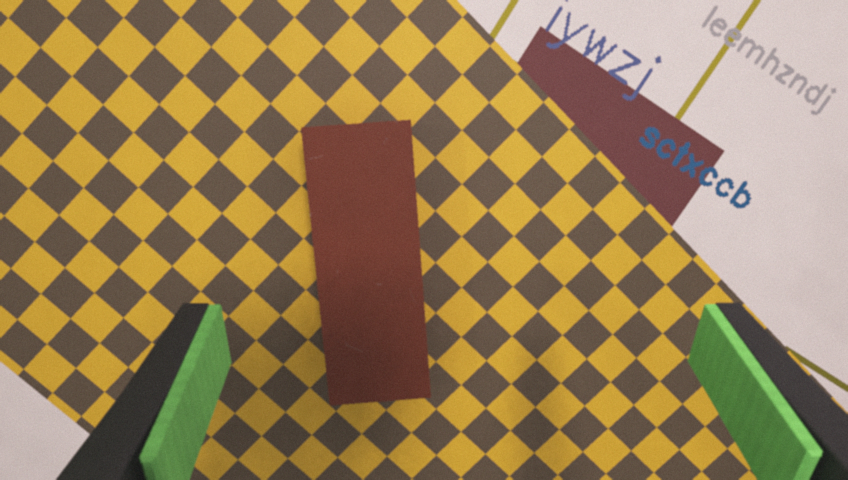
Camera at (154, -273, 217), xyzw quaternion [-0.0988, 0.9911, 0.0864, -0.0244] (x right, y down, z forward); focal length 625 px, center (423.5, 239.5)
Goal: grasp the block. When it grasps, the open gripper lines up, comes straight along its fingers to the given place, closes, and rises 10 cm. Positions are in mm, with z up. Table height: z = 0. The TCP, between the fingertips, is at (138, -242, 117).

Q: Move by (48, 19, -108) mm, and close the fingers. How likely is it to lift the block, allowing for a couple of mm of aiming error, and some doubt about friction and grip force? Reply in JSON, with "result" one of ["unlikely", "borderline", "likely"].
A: {"result": "unlikely"}
